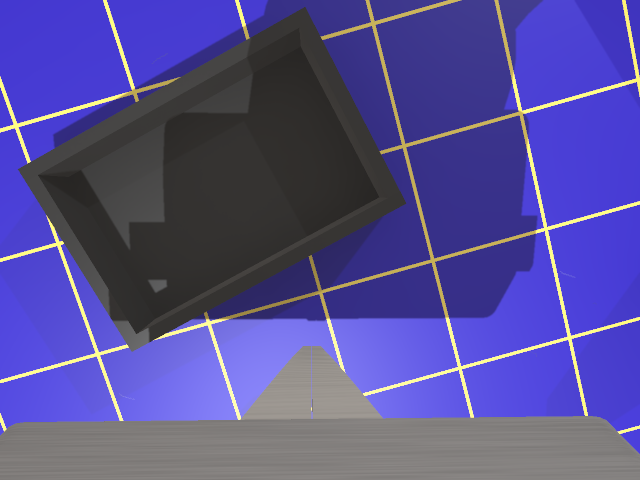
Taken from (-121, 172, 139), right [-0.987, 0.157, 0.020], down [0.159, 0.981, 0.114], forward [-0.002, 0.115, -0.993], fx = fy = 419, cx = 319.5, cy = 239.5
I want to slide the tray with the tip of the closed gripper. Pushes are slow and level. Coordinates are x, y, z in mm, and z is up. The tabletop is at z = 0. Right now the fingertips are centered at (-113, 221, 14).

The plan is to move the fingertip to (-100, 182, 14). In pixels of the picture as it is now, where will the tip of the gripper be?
(246, 236)

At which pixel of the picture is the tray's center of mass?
(223, 187)

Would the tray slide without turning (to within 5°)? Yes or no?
Yes

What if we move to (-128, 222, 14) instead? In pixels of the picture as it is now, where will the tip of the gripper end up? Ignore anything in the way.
(358, 349)
